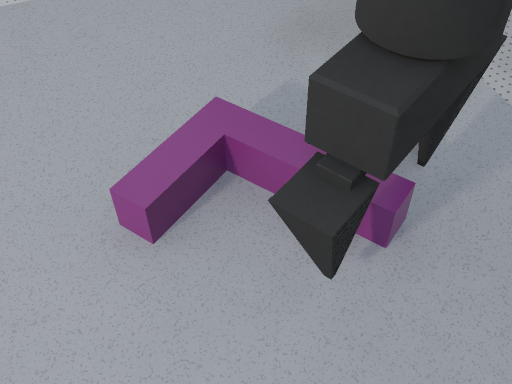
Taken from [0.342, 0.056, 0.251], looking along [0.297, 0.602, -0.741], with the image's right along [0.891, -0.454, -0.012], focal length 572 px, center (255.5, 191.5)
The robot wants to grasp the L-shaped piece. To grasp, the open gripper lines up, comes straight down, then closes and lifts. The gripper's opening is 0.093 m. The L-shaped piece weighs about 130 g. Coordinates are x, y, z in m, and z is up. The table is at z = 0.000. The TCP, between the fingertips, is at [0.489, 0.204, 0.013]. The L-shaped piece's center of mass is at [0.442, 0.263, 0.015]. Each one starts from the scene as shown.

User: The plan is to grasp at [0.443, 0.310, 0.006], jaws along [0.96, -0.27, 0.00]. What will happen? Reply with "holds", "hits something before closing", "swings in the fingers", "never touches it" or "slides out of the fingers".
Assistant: slides out of the fingers

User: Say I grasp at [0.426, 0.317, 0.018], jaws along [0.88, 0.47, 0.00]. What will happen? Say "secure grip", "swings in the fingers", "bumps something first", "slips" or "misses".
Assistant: misses

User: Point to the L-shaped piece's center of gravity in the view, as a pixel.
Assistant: [254, 171]

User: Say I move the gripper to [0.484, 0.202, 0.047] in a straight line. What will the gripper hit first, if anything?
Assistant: Nothing

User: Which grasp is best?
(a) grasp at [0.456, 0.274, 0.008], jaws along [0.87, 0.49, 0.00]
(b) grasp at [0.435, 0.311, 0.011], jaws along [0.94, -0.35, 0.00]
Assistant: (a)

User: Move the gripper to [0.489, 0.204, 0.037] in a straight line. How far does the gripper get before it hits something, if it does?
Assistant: All the way
